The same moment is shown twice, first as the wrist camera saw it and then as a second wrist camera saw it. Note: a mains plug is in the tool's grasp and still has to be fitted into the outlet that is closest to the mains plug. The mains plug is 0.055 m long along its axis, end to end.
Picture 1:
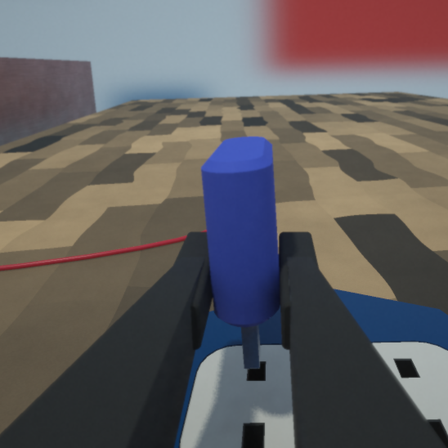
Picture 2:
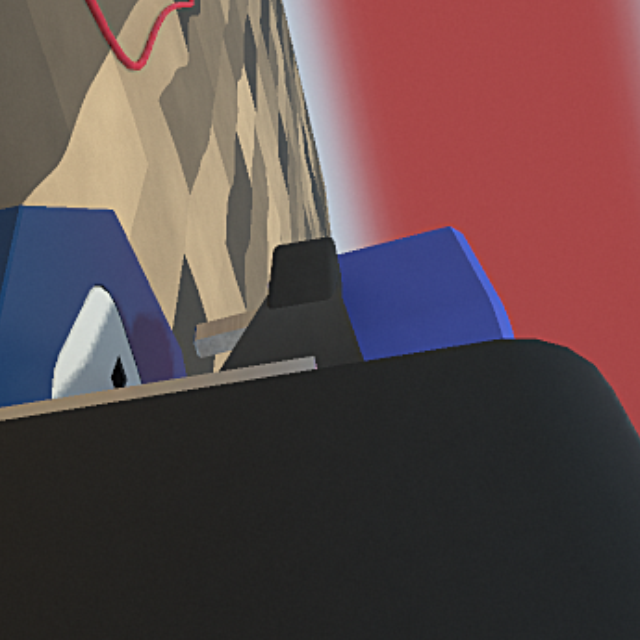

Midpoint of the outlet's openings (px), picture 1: [255, 400]
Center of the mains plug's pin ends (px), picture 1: [254, 335]
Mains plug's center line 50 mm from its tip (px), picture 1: [242, 166]
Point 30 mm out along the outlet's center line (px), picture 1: [251, 303]
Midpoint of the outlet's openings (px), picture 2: [107, 412]
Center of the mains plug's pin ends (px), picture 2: [192, 371]
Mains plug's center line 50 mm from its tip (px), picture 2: [458, 303]
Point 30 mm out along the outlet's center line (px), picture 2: [274, 379]
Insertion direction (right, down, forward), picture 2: [-0.98, 0.21, 0.04]
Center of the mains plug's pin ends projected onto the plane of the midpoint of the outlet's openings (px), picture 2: [116, 386]
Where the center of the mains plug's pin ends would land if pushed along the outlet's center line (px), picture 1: [256, 378]

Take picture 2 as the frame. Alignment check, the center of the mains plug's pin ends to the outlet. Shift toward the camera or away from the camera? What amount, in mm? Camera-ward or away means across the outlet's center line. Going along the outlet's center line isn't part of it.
Toward, 7 mm

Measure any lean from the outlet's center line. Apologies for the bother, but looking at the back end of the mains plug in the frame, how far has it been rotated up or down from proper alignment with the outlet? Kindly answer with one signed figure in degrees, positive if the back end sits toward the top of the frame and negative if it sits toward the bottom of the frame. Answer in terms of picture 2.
+3°

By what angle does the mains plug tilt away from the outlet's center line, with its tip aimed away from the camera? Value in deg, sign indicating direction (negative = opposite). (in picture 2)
-1

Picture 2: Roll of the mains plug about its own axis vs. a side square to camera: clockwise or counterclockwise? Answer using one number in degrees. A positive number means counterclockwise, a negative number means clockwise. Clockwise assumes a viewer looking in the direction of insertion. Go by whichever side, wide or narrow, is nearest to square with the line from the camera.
29

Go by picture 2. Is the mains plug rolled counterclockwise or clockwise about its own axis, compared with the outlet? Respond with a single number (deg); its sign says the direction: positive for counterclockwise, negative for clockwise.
0

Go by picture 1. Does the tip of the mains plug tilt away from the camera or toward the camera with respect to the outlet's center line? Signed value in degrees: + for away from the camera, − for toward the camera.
-2

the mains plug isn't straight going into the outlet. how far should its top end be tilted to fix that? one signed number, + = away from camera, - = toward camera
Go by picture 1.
-2°
